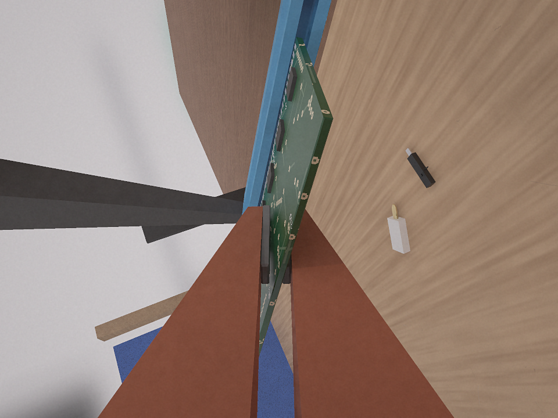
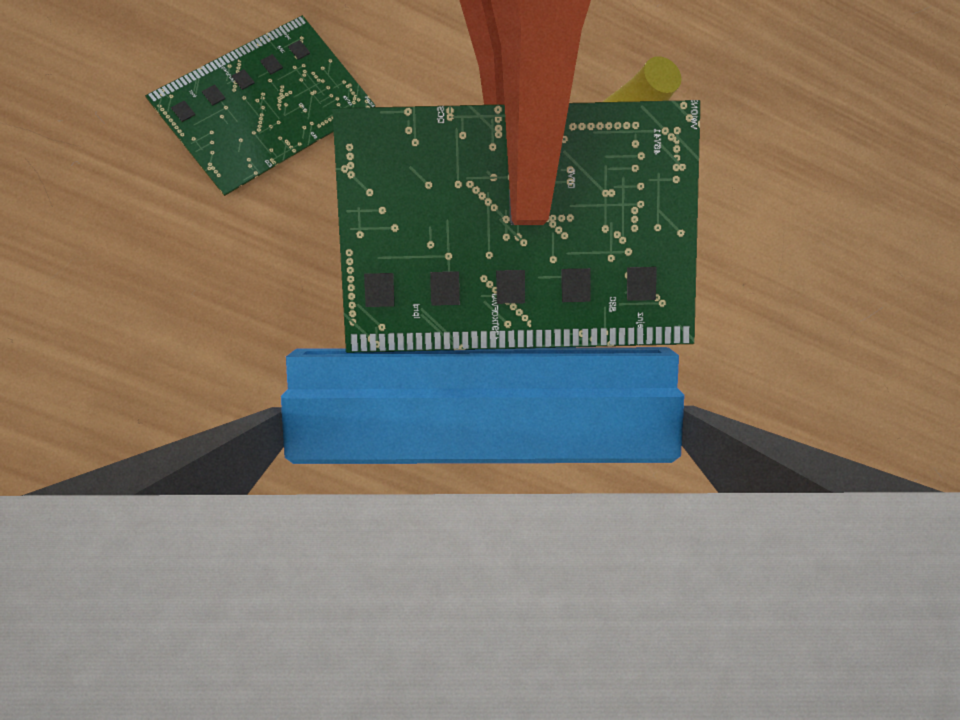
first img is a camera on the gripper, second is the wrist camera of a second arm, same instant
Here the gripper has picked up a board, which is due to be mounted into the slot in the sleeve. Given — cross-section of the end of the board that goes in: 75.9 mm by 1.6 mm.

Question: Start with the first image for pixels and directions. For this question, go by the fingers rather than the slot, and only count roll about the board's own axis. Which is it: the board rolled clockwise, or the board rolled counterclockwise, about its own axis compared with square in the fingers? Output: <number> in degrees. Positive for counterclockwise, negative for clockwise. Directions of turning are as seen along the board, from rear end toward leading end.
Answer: -11
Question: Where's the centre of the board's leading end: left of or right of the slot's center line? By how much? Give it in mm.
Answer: left, 2.1 mm
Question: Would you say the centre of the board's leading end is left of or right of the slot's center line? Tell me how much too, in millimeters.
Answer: left, 2.1 mm
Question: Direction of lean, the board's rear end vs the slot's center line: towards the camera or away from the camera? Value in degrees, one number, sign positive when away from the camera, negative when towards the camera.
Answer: -1
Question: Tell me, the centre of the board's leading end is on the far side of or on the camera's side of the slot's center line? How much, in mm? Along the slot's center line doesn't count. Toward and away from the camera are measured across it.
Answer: far side, 8.0 mm
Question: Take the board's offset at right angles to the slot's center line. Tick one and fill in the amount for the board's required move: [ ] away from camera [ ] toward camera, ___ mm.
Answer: Toward camera, 8.0 mm
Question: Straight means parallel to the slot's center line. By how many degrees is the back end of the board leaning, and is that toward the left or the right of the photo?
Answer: 2°, toward the right.
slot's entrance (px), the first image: [279, 137]
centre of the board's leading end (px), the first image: [272, 160]
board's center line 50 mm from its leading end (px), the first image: [279, 277]
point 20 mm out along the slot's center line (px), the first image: [279, 172]
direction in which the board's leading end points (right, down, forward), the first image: [-0.04, -0.62, 0.78]
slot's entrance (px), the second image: [482, 352]
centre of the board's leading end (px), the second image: [520, 348]
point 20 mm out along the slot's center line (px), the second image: [482, 260]
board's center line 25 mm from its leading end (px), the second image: [518, 232]
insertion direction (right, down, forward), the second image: [0.00, 0.98, 0.20]
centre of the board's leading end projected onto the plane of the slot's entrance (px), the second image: [520, 352]
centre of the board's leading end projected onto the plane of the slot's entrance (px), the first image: [272, 159]
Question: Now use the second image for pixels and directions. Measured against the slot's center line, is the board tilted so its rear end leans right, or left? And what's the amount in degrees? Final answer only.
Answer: left, 1 deg
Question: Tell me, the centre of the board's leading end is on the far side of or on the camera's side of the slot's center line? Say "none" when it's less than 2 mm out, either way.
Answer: none
